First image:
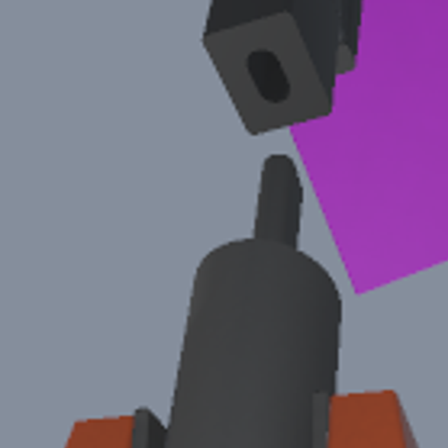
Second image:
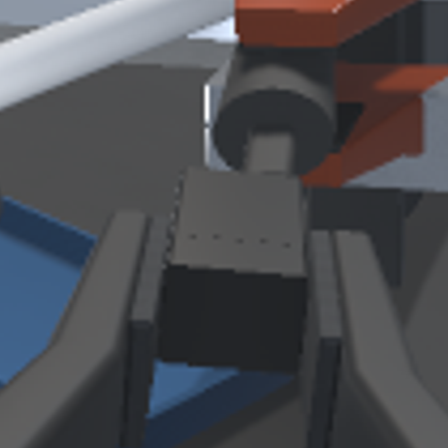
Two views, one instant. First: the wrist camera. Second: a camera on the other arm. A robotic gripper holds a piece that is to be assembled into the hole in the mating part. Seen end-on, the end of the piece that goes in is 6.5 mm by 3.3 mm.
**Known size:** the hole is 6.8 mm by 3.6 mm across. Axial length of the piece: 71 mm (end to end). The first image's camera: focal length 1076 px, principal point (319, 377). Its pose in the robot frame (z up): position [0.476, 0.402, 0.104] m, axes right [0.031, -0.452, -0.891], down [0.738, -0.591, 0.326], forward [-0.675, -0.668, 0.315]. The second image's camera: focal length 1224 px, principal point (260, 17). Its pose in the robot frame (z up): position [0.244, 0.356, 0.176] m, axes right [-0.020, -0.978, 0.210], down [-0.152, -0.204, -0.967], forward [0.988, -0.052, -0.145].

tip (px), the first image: (283, 176)
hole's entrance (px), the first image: (268, 76)
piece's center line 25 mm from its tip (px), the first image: (259, 376)
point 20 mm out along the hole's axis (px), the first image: (249, 200)
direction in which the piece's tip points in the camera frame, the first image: [0.07, -0.81, 0.59]
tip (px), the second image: (265, 184)
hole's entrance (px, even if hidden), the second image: (237, 214)
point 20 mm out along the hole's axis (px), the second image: (241, 150)
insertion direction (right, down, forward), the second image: [0.00, 0.25, -0.97]
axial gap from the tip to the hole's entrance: 13.3 mm
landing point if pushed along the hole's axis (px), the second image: (266, 230)
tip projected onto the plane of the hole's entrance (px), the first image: (293, 97)
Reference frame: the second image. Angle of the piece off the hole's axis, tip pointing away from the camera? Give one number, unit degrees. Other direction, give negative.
1
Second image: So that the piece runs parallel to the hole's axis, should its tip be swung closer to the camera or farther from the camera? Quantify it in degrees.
closer, 1°
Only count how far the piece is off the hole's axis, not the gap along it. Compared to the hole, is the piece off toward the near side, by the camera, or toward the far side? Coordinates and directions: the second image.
Toward the far side, 1.8 mm.
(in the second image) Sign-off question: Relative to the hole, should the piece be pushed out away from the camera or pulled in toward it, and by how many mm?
In toward the camera, 1.8 mm
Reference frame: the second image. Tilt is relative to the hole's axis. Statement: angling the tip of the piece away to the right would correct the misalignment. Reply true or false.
true
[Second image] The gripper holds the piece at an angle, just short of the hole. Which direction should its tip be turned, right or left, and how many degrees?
Right, 3 degrees
